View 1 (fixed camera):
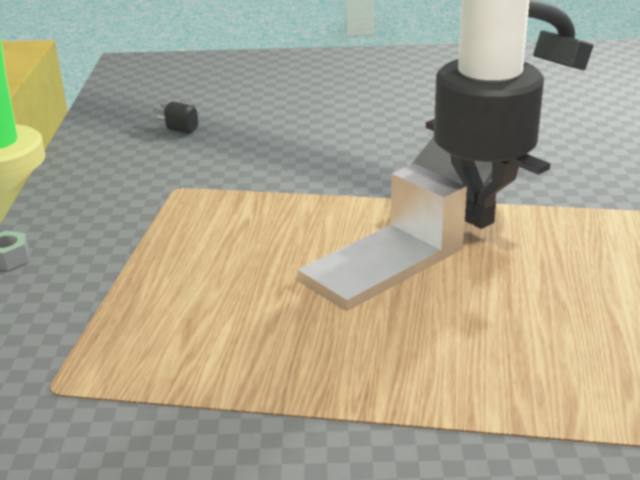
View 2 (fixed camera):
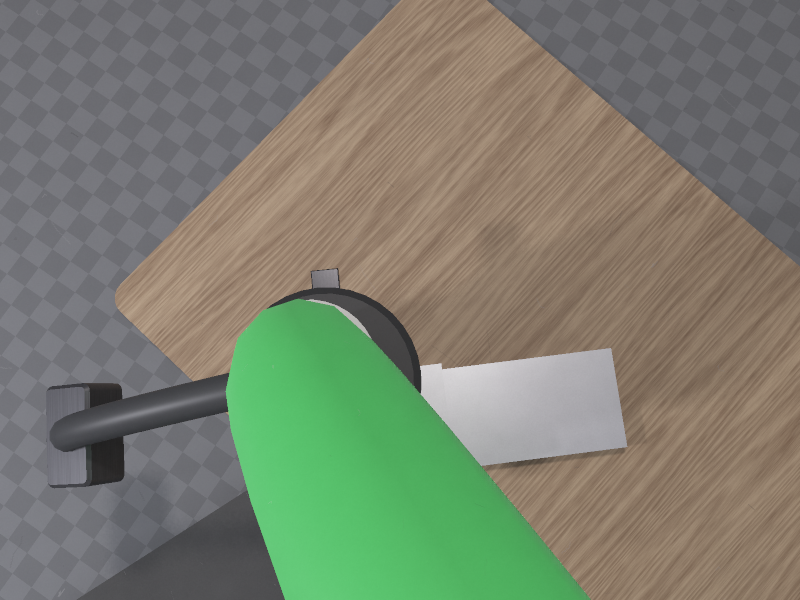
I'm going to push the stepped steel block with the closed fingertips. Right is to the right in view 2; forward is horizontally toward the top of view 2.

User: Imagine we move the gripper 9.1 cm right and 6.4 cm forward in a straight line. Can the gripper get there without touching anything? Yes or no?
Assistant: No
